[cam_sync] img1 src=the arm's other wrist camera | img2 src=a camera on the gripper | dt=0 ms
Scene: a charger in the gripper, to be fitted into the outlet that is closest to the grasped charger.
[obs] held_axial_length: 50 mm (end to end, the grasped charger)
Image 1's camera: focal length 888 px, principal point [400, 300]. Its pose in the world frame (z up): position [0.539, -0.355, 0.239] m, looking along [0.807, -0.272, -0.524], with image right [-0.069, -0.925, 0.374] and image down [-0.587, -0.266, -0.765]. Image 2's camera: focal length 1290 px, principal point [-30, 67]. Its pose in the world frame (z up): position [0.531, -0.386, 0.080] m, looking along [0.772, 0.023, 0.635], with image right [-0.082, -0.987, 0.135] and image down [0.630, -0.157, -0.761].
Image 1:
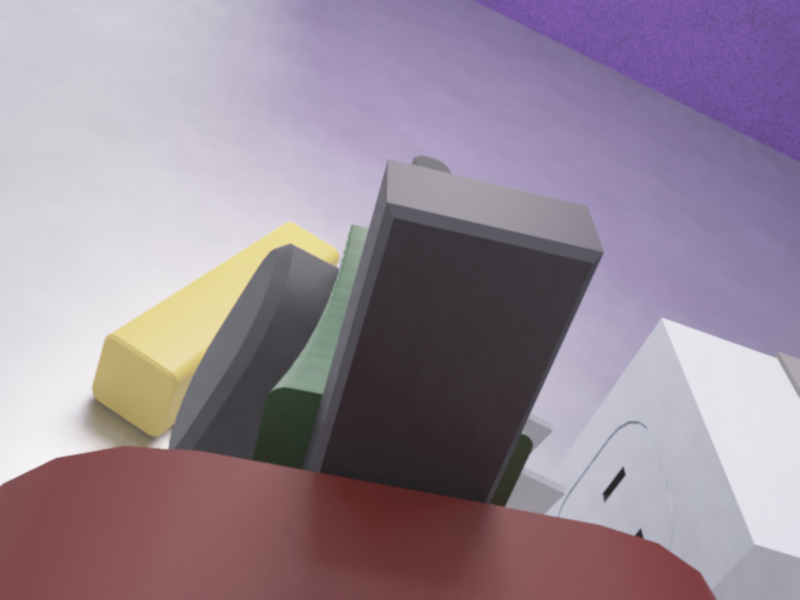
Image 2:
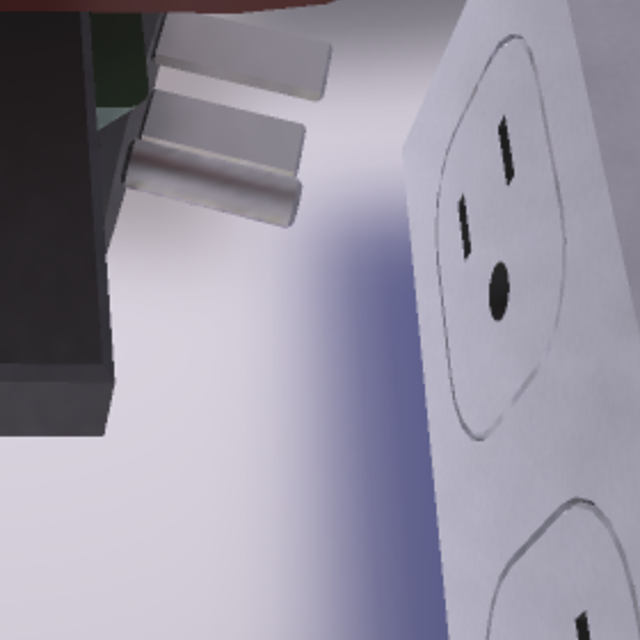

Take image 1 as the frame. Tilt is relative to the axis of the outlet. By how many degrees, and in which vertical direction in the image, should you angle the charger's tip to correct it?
7° up

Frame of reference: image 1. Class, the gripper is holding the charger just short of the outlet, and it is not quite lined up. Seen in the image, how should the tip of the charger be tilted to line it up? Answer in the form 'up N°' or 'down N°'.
up 7°

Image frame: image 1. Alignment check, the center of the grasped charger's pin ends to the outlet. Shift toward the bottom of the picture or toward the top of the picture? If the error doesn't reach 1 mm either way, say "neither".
Down

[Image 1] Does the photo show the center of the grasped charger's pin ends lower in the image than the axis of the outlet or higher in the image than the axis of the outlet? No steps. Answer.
Higher

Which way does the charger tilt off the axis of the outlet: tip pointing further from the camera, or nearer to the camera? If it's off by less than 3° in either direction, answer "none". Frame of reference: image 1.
Further

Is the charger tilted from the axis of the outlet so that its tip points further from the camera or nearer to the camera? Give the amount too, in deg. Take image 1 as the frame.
Further, 6°

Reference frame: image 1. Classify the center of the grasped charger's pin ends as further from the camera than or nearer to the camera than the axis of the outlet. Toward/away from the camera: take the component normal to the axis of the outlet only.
Nearer

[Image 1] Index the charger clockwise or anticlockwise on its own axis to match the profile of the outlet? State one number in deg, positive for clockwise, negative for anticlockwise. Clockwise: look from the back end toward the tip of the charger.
0

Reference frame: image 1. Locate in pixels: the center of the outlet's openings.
[605, 535]

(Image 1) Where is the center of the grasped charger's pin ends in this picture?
[525, 492]

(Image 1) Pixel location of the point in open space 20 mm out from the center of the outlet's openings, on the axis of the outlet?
[490, 501]

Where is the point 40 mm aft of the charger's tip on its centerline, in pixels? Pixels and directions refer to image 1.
[286, 380]

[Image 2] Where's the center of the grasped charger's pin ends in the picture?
[306, 155]

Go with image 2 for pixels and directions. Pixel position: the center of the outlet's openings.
[491, 235]

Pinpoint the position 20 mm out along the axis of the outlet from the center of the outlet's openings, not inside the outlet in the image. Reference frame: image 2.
[271, 210]

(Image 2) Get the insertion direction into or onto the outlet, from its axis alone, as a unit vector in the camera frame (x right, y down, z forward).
[0.99, 0.11, -0.08]

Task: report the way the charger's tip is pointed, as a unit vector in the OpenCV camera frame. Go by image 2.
[0.95, 0.23, -0.20]

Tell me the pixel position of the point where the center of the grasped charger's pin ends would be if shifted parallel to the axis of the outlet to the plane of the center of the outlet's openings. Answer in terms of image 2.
[489, 175]

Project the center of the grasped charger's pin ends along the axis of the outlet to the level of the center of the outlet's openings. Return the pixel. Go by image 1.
[625, 522]
